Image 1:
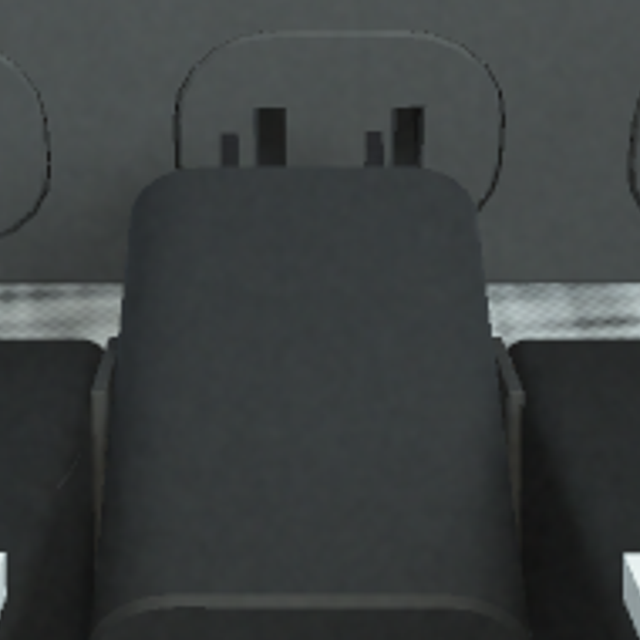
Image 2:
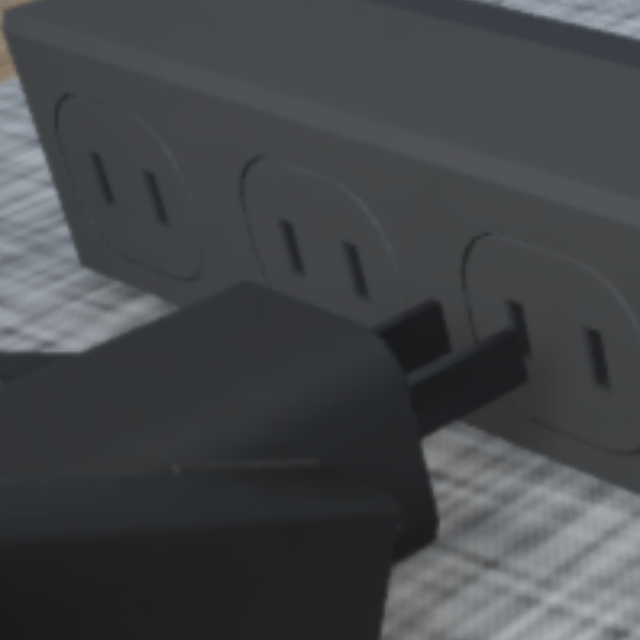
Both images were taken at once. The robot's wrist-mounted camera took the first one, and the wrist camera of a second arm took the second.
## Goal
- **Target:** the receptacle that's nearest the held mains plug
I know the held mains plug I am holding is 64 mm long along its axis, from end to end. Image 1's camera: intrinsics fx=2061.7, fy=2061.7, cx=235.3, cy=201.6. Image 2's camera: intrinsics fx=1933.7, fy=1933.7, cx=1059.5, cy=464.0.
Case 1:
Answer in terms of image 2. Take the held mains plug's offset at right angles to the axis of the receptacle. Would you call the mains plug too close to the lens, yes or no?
No
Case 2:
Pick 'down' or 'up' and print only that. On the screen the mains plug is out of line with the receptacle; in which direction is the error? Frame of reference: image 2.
up
